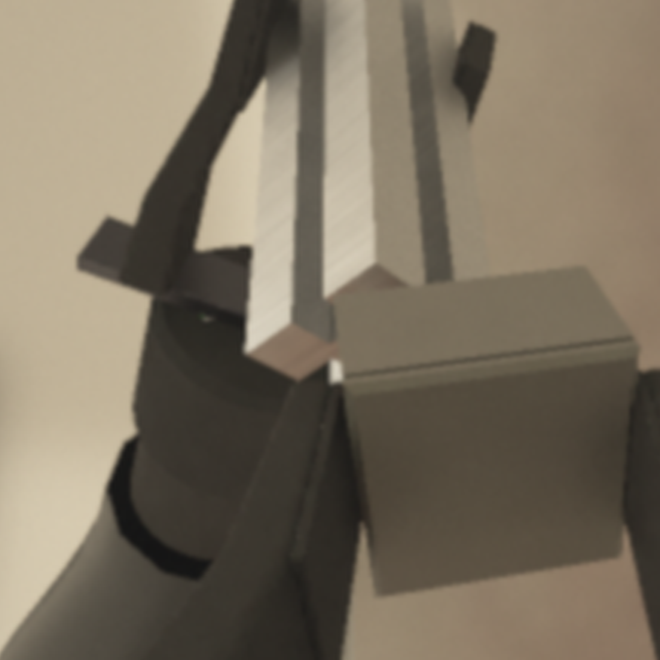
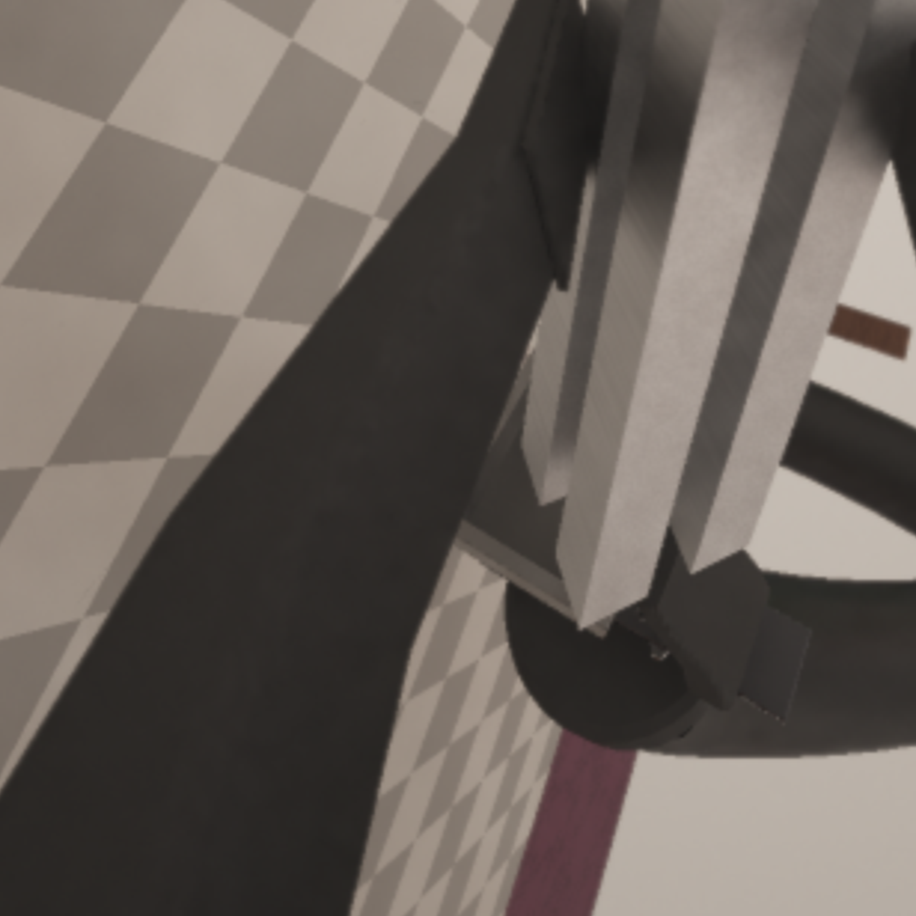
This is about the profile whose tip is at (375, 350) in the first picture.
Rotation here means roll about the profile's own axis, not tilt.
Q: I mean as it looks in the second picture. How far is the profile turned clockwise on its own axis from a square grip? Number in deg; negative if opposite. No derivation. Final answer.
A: -28

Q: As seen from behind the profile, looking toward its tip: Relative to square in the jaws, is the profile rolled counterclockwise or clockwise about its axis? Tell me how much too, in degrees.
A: 28 deg counterclockwise

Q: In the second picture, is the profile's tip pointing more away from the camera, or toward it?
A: Away

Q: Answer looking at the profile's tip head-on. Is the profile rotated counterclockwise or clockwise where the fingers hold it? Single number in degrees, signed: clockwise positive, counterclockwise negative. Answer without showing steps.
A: 28
